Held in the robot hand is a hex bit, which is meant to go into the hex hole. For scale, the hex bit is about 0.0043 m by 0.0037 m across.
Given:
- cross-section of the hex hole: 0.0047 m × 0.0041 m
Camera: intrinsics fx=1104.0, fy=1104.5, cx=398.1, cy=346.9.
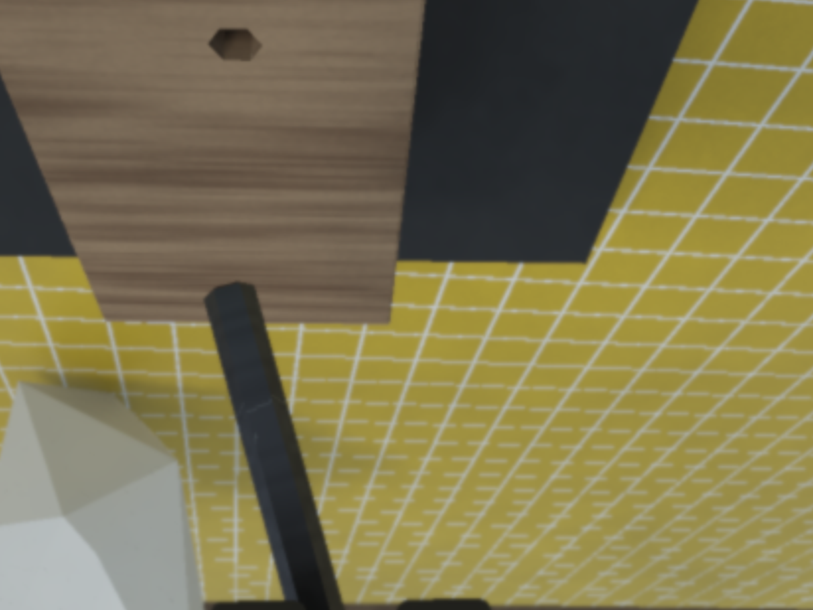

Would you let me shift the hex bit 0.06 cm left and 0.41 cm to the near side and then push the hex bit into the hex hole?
Not yet. Swing the hex bit's rear end 17.7° left and 10.9° to the near side, pivoting on its tip. Roll it 2.5° clockwise, as seen from its rear end. Then make that move, and guide it straight in.
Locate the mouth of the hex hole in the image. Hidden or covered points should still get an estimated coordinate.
(235, 44)
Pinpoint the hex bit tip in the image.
(228, 289)
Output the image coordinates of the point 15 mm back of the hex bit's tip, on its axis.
(276, 467)
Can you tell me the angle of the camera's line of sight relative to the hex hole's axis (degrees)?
50.2
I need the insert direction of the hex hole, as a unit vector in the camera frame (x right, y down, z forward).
[-0.02, -0.91, 0.42]
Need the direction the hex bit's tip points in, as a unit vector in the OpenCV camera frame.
[-0.28, -0.94, 0.18]
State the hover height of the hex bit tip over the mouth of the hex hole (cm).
2.15
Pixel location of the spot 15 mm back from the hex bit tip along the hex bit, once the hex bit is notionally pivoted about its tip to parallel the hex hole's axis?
(218, 465)
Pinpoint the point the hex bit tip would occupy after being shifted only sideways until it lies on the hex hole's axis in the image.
(222, 264)
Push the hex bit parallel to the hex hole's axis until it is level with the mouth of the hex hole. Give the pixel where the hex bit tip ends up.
(239, 76)
